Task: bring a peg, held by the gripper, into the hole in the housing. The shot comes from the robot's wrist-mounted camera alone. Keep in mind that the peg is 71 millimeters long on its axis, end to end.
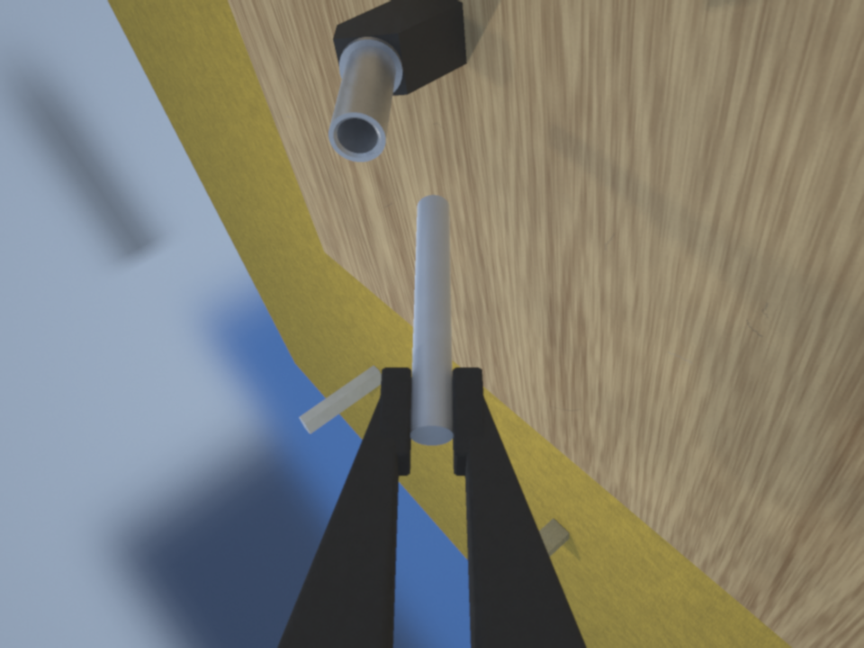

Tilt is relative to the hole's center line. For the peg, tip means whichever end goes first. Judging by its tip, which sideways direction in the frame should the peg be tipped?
Right
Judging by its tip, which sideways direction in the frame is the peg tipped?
Left
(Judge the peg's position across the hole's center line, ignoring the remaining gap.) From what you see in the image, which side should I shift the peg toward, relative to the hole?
The left
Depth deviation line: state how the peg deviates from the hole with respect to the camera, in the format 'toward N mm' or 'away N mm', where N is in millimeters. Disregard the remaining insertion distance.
away 10 mm
